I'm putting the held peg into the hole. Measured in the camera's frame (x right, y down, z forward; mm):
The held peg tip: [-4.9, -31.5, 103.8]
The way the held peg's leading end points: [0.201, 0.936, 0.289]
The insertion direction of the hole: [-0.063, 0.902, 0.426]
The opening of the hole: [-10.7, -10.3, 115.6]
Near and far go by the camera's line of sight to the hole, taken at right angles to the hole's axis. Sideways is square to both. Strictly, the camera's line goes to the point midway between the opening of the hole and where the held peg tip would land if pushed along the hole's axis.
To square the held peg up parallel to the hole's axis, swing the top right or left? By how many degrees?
Right, 15 deg
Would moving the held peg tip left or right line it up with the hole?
Left
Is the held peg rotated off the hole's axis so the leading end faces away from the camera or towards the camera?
Towards
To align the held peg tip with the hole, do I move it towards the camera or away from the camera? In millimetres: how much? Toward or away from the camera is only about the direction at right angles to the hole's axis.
Away, 2 mm
